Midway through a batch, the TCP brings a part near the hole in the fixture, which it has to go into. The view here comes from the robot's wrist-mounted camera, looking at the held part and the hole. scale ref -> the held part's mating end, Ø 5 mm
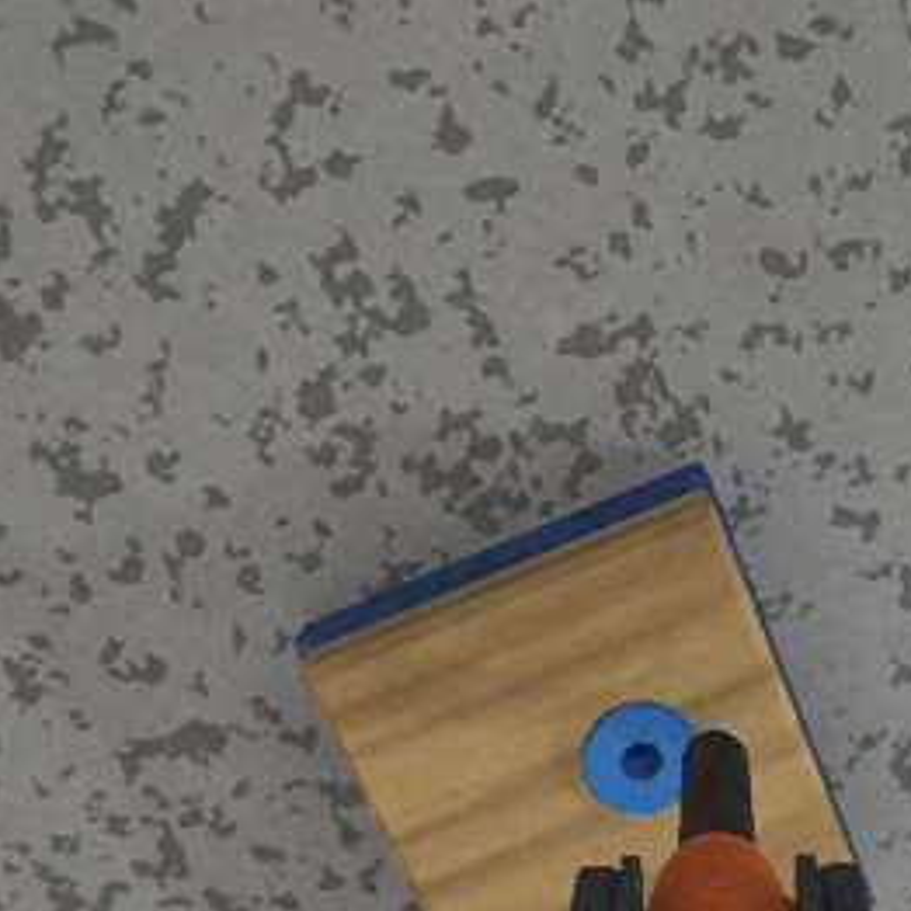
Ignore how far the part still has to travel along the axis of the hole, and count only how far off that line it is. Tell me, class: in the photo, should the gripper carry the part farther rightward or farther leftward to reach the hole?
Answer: It should carry it farther leftward.

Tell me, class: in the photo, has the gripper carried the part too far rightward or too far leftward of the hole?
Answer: It has carried it too far rightward.

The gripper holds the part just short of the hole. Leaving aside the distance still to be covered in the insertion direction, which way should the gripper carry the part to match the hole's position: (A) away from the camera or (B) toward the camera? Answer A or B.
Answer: A

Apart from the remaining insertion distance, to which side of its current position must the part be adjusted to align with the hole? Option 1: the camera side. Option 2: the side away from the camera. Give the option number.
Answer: 2

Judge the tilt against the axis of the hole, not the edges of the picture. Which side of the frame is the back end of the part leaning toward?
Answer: Left

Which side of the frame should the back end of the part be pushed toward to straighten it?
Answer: Right

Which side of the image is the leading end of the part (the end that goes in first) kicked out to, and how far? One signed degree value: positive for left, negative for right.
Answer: -8°
